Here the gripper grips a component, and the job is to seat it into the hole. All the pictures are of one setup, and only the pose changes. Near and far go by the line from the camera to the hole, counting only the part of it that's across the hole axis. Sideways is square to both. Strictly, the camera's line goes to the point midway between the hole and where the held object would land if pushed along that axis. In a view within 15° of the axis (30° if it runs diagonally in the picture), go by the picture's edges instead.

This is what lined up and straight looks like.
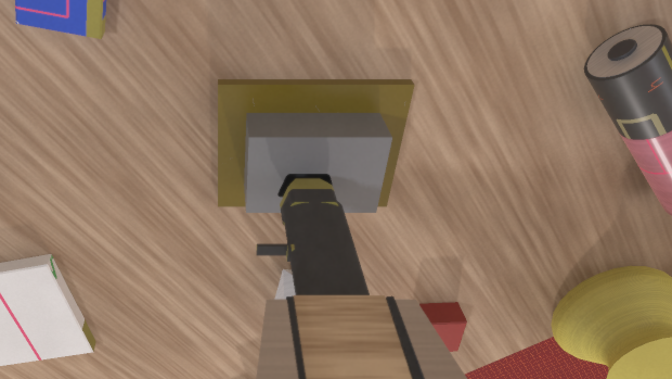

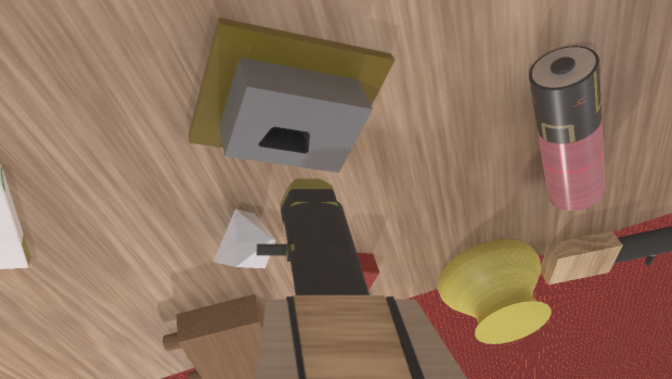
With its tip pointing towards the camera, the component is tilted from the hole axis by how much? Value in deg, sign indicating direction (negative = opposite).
-11
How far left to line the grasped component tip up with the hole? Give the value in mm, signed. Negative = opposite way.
+2
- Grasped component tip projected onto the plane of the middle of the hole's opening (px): [295, 146]

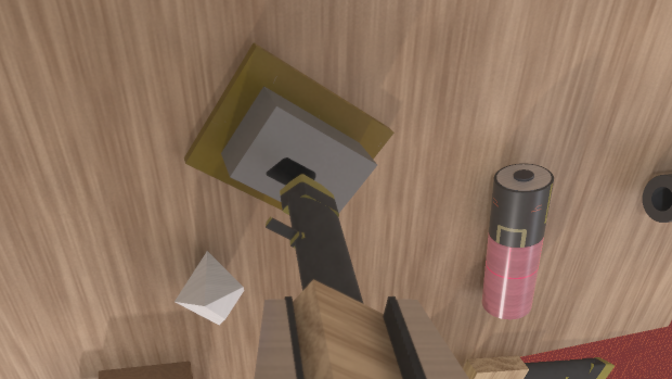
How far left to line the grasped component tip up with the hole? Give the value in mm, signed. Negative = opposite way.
+2
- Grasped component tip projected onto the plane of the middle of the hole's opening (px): [299, 171]
